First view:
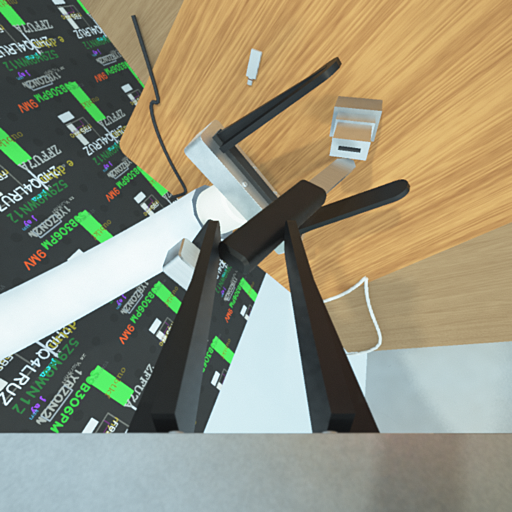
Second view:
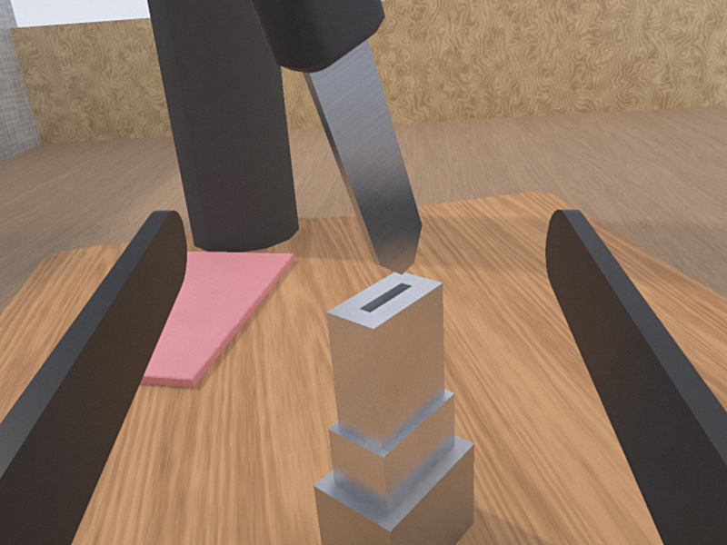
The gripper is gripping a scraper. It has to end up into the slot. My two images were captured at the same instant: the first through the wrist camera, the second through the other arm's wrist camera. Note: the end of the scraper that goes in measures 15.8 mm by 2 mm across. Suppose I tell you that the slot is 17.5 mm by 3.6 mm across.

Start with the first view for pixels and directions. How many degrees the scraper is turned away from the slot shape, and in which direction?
6° clockwise

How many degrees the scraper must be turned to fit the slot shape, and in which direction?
6° counterclockwise

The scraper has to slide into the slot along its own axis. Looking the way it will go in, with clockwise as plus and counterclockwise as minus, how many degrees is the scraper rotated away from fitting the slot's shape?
+6°

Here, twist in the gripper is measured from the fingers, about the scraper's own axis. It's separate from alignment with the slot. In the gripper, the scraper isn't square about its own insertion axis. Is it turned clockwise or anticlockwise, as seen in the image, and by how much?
clockwise, 5°

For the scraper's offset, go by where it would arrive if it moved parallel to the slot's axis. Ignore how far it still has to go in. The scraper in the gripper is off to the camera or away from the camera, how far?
Away from the camera, 4.8 mm.

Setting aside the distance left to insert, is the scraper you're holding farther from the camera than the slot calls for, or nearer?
Farther

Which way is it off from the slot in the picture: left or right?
Right

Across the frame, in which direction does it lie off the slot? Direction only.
right

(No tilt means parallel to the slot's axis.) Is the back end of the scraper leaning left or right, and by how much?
Left, 21°

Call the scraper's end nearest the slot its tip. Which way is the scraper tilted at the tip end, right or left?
Right
